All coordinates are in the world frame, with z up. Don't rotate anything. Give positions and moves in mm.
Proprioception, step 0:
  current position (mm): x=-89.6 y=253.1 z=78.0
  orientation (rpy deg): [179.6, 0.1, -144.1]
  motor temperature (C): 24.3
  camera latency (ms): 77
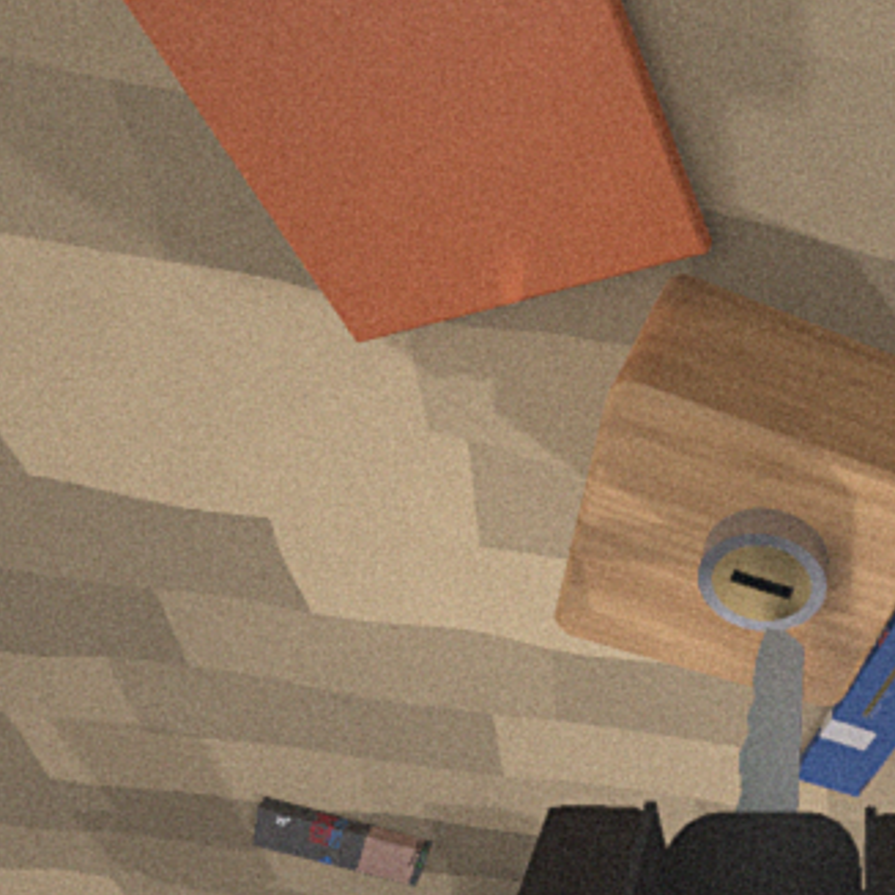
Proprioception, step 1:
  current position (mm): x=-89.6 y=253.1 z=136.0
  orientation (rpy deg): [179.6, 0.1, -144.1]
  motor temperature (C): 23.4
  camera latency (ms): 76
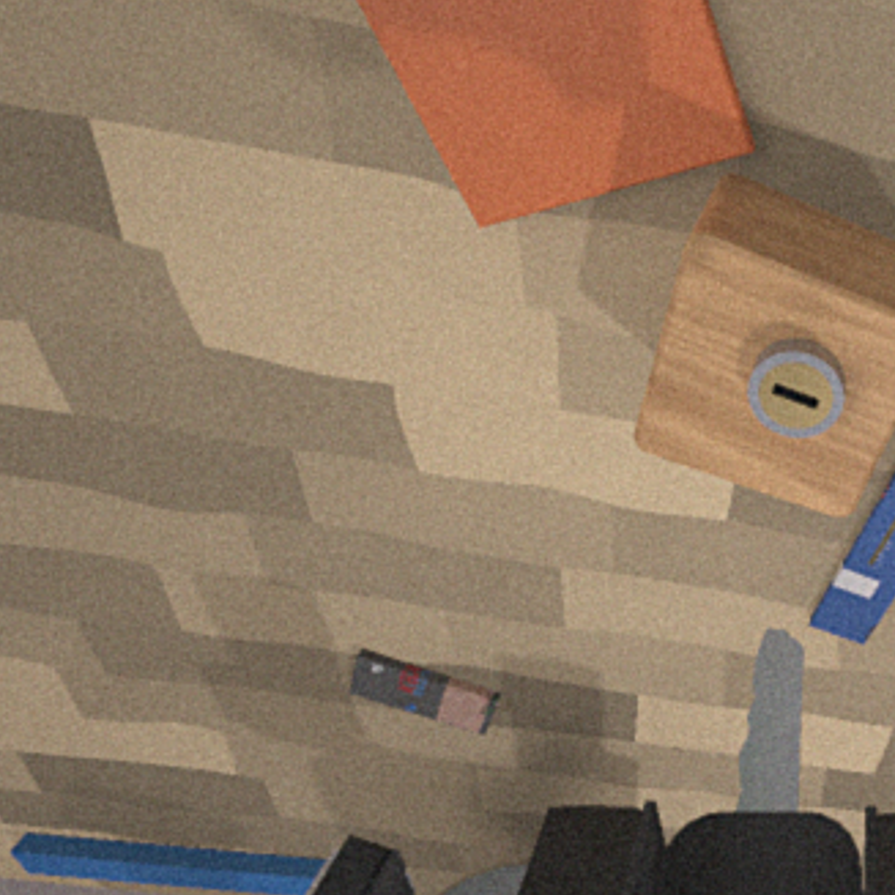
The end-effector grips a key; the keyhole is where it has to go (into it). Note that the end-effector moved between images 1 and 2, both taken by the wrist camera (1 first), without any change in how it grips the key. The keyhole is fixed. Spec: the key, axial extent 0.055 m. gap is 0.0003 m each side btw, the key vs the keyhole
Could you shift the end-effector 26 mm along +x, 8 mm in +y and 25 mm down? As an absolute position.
x=-63.6 y=261.1 z=111.0

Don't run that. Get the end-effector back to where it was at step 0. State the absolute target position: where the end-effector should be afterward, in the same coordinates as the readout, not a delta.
x=-89.6 y=253.1 z=78.0
